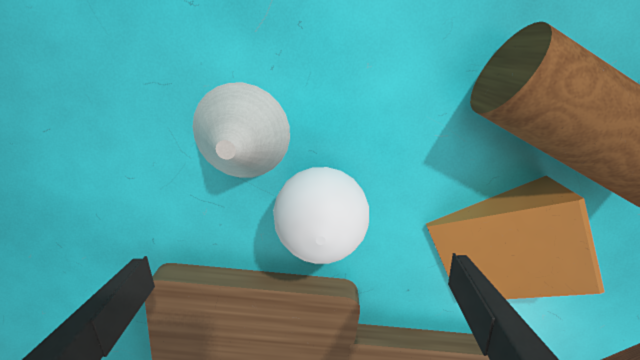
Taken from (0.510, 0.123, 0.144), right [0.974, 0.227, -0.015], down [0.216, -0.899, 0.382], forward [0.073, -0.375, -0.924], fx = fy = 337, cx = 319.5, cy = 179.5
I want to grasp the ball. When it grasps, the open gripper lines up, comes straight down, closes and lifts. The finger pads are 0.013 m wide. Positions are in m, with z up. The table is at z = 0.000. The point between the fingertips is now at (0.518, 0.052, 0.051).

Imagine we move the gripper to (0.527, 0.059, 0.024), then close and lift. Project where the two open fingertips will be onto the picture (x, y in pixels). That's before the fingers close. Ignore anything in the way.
(205, 219) and (455, 216)

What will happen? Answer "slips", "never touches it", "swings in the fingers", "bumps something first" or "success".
success

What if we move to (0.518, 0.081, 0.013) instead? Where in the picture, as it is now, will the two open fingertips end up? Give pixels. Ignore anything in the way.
(197, 156) and (445, 152)

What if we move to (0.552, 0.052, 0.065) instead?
(239, 323) and (572, 321)

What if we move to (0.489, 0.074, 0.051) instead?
(59, 197) and (386, 192)

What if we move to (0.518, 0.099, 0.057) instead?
(147, 148) and (523, 141)

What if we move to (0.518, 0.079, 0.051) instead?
(154, 202) and (482, 198)

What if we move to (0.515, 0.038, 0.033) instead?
(161, 270) and (414, 267)

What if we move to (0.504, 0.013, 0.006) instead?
(163, 270) and (363, 268)

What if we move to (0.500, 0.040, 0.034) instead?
(124, 259) and (380, 257)
